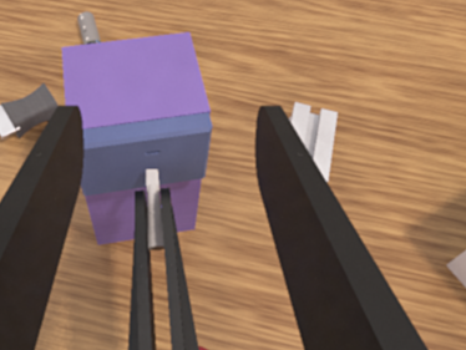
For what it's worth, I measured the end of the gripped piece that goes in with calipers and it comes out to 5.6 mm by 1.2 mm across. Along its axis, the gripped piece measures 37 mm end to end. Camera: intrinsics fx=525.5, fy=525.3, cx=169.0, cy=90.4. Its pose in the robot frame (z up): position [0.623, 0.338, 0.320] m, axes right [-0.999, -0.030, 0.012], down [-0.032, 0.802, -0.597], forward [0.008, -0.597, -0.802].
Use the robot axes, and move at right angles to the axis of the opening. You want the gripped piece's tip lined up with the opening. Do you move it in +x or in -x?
-x
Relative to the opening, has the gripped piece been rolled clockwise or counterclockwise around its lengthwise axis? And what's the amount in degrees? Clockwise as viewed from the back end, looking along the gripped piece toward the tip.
Can't tell exactly from this view: probably between 45.0° clockwise and 3.0° counterclockwise. A closer look or another angle would help.
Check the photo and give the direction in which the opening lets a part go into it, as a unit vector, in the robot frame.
[0.20, -0.98, 0.00]
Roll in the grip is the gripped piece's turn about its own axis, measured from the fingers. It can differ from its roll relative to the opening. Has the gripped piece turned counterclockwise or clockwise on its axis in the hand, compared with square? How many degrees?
Can't tell exactly from this view: somewhere between 47.0° clockwise and 1.0° counterclockwise. A closer look or another angle would help.
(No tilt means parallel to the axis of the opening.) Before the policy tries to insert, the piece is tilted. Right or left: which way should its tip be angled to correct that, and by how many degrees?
Left, 5.4 degrees
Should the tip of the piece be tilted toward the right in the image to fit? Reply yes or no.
no
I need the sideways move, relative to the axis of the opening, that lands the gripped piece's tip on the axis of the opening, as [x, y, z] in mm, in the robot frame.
[-1.0, -0.2, 11.4]
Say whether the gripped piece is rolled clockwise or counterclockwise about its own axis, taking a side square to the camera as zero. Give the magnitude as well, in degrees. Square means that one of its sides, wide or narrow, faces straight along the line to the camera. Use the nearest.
Can't tell exactly from this view: somewhere between 21.0° clockwise and 27.0° counterclockwise. A closer look or another angle would help.
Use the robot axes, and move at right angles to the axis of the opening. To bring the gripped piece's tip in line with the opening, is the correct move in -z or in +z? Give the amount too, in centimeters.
+z, 1.14 cm
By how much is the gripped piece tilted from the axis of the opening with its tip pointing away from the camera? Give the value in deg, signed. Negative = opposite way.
-3.5
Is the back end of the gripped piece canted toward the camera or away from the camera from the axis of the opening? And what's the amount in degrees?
away, 3.5°
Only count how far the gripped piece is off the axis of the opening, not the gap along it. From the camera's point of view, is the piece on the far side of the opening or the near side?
The far side
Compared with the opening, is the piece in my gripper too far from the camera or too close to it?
It's too far from the camera.
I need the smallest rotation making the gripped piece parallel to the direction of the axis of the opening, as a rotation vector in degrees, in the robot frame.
[4, 1, 5]
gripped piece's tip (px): (151, 169)
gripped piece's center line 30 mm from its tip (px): (155, 232)
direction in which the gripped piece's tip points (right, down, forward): [-0.08, -0.84, 0.54]
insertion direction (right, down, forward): [-0.17, -0.79, 0.59]
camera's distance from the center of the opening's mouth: 24.3 cm
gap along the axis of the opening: 0.25 cm
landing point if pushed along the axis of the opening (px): (151, 165)
